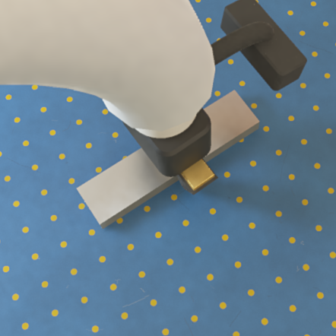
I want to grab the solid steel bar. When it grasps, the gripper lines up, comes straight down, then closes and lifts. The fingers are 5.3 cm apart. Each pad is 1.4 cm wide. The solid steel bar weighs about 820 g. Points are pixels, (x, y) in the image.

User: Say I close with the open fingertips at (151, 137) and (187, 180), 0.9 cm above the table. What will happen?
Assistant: It's held firmly, and lifts cleanly.
